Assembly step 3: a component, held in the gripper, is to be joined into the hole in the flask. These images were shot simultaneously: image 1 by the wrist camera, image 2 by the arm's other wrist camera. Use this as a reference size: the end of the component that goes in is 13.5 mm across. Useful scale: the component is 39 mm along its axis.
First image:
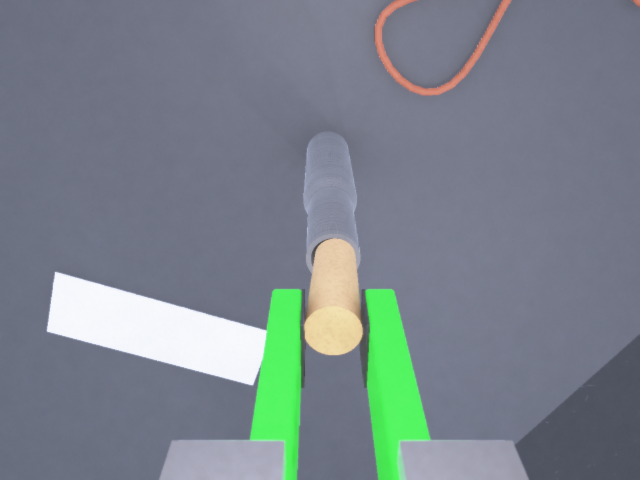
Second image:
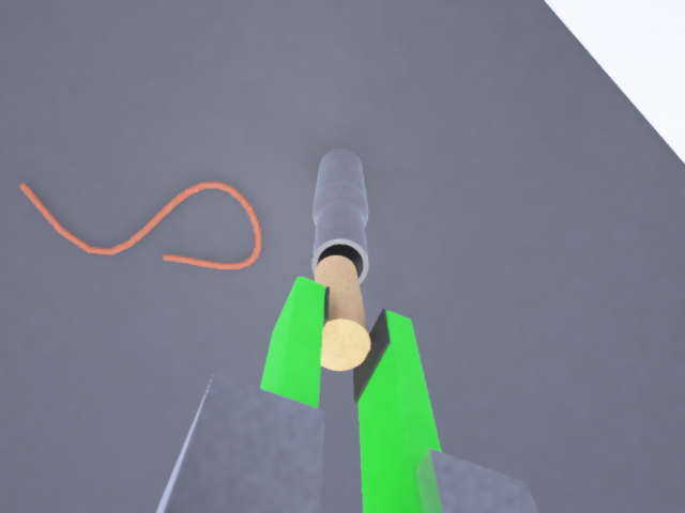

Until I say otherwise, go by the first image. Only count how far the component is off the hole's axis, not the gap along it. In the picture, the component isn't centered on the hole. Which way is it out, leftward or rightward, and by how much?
Rightward, 1 mm

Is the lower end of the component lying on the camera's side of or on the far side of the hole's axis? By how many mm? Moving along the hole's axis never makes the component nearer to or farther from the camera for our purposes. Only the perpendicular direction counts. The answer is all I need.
Camera's side, 2 mm

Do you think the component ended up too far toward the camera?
Yes

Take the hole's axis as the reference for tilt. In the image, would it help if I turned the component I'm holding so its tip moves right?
No

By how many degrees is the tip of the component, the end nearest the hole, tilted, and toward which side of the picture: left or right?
2° to the right
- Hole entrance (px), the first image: x=333, y=258
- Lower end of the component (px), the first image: x=335, y=256
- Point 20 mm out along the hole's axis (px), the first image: x=334, y=291
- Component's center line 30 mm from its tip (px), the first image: x=333, y=310
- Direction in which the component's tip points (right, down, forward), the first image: [0.04, -0.44, 0.90]
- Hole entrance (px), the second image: x=340, y=265
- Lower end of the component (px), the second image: x=335, y=274
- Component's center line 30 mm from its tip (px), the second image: x=339, y=325
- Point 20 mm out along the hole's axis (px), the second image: x=340, y=295
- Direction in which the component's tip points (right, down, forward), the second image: [-0.04, -0.41, 0.91]
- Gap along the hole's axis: 3 mm
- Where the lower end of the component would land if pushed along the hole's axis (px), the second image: x=335, y=270
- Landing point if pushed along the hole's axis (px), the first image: x=334, y=252
